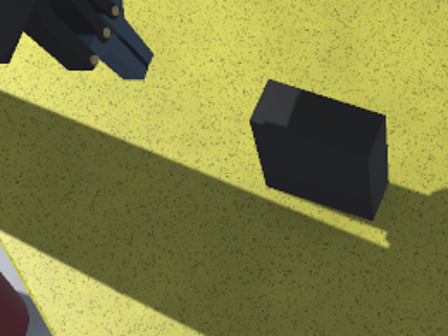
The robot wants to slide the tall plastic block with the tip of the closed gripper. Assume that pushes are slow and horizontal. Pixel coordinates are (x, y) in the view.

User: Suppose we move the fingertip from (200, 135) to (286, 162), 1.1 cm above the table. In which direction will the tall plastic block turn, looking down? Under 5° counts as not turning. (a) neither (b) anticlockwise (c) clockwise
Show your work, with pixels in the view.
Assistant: In the view, it goes mostly right.
The center of mass is at (322, 152). Projected to the push's height, it's at (326, 176).
The push's line passes through the center of mass.
Pushing right, through the center of mass, slides it with almost no turn.
Answer: a
